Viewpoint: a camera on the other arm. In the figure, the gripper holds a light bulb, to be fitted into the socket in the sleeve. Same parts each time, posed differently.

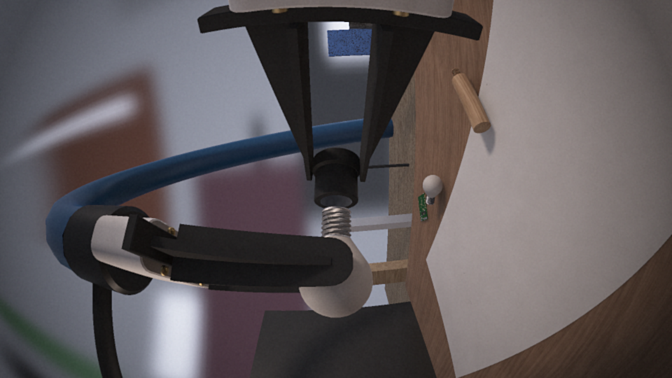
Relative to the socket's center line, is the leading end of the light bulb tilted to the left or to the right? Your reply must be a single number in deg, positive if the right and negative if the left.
0.0
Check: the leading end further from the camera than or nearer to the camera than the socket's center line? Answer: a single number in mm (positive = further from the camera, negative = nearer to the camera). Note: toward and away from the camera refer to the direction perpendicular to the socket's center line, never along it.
0.0
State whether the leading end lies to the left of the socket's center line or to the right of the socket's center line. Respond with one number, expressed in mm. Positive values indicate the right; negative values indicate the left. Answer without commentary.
0.2
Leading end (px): (336, 211)
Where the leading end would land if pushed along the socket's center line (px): (336, 202)
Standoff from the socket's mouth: 4.8 mm

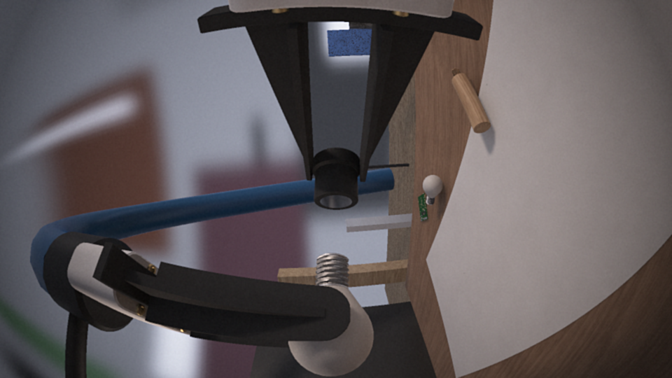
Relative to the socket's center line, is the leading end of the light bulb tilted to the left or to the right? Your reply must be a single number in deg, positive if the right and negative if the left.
0.6
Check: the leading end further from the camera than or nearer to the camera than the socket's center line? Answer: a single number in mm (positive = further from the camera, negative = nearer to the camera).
-4.3
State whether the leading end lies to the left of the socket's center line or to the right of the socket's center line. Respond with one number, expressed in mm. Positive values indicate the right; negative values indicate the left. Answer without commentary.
-1.2
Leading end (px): (332, 259)
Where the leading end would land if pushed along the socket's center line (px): (333, 198)
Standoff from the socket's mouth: 28.3 mm

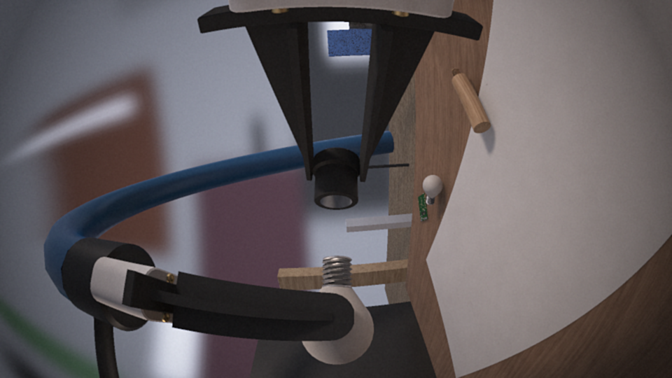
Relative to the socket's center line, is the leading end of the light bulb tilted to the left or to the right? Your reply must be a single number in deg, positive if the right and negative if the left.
-0.1
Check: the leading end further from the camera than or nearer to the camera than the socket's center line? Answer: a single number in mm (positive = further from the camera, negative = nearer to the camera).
5.4
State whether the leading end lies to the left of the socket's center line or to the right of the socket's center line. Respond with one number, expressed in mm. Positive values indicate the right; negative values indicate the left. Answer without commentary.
0.7
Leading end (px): (337, 258)
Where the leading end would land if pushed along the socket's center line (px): (337, 206)
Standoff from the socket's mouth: 26.3 mm

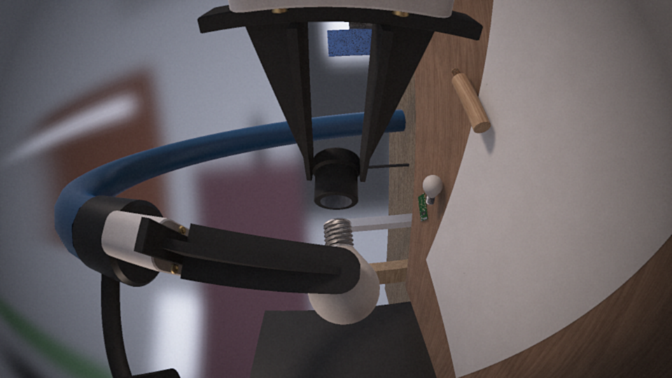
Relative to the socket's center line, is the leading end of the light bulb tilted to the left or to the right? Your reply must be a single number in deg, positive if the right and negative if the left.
-5.8
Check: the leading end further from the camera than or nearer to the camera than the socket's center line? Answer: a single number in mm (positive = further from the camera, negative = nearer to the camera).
7.2
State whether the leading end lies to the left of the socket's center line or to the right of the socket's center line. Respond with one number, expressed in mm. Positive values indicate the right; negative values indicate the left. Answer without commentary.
0.6
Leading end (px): (337, 223)
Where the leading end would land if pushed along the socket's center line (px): (337, 207)
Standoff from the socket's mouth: 8.4 mm

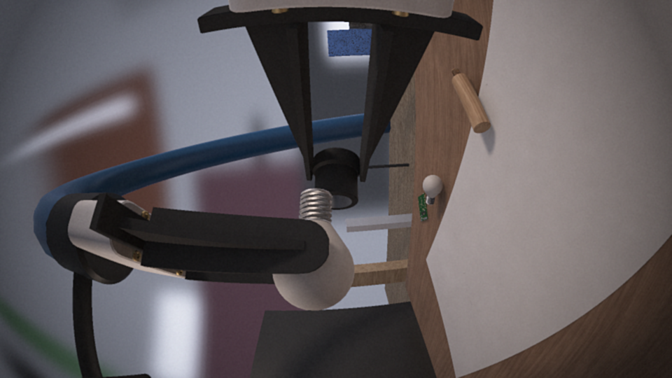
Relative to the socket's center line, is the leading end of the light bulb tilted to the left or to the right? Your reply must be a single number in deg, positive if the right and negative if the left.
0.0
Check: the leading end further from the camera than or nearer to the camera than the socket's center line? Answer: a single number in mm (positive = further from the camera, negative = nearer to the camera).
-11.3
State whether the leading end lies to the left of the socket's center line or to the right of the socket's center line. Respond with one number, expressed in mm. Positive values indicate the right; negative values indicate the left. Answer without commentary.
-9.0
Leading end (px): (316, 194)
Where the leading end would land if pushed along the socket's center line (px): (316, 191)
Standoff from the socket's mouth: 1.9 mm

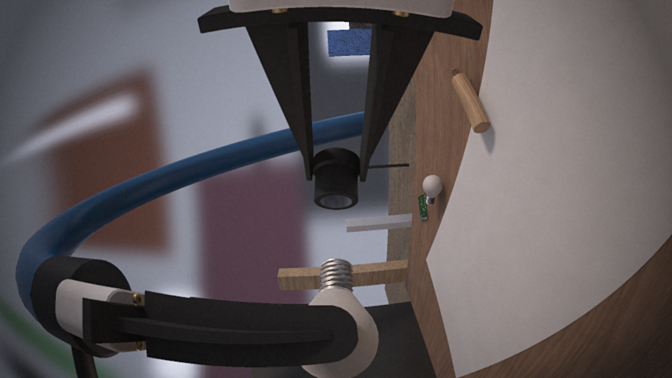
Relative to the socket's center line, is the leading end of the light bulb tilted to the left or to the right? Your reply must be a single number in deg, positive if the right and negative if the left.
0.8
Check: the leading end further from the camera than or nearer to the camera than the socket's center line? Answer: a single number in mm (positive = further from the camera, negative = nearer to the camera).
-1.7
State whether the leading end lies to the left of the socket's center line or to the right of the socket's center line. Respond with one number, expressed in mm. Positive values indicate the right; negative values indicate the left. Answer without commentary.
0.5
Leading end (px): (336, 266)
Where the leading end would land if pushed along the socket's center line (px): (337, 200)
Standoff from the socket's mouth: 30.9 mm

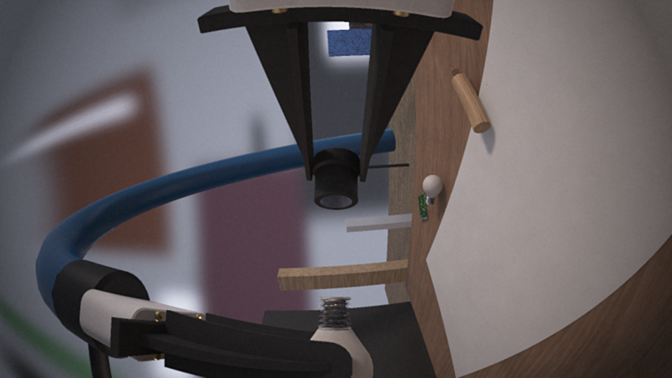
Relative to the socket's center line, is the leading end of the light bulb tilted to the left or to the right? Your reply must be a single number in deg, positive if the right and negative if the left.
0.0
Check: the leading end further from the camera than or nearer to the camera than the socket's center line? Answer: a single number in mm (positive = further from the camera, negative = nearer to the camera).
0.0
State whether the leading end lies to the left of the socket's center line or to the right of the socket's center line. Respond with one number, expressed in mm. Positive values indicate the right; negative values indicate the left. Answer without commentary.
0.0
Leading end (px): (335, 297)
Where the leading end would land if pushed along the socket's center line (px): (336, 201)
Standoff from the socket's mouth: 44.4 mm

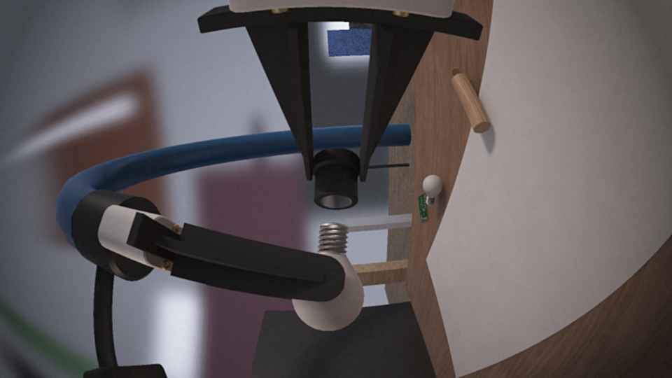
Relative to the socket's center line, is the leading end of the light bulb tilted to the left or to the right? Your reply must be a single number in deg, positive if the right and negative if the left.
4.3
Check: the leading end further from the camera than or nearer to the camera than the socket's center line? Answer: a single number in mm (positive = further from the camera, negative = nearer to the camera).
1.6
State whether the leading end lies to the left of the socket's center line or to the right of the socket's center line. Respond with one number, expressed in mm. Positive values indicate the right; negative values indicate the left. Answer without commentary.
-0.7
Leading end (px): (334, 225)
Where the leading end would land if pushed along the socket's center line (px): (334, 203)
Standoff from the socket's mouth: 11.4 mm
